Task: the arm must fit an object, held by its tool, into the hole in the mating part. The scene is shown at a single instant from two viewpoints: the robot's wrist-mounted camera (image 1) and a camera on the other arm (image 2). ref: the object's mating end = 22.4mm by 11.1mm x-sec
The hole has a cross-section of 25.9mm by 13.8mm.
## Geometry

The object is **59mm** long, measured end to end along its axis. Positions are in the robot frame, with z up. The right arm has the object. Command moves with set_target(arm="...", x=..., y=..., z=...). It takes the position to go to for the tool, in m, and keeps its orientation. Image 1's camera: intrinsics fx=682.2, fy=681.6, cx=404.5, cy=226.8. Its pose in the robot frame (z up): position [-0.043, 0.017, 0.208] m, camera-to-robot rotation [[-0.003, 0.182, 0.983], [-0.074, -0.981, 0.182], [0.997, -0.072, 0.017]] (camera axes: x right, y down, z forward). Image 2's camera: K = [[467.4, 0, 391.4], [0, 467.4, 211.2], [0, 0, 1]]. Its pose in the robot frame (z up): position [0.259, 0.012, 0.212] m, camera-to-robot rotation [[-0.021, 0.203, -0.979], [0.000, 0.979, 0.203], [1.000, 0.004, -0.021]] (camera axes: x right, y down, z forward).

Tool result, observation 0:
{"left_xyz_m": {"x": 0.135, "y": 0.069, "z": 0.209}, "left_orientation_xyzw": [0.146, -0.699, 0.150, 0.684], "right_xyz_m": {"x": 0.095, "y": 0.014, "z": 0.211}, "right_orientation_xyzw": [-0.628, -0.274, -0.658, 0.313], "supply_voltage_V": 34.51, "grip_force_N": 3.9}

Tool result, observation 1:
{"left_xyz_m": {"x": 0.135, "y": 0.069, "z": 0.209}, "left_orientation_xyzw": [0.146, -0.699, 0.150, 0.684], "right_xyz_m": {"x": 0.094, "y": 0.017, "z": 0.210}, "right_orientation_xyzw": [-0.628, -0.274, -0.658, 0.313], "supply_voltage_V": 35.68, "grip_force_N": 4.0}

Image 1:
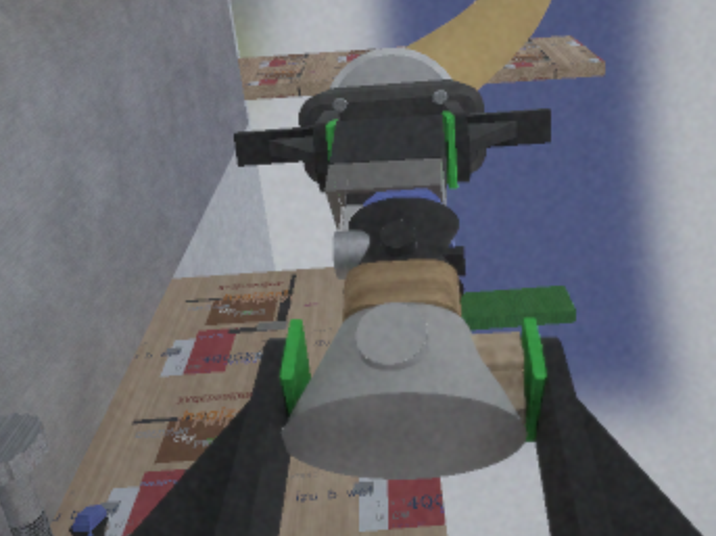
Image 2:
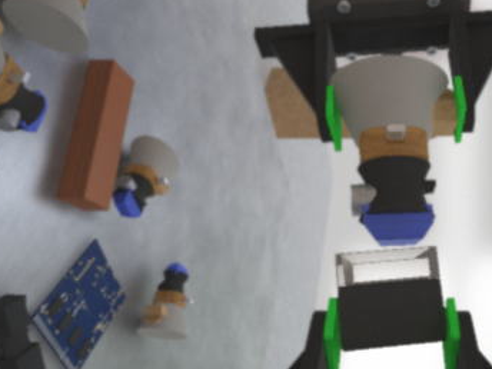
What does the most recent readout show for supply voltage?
35.68 V
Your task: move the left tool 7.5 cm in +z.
set_target(arm="left", x=0.135, y=0.069, z=0.284)
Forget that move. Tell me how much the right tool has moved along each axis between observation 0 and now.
{"x": -0.001, "y": 0.003, "z": -0.001}
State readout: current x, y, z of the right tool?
{"x": 0.094, "y": 0.017, "z": 0.210}
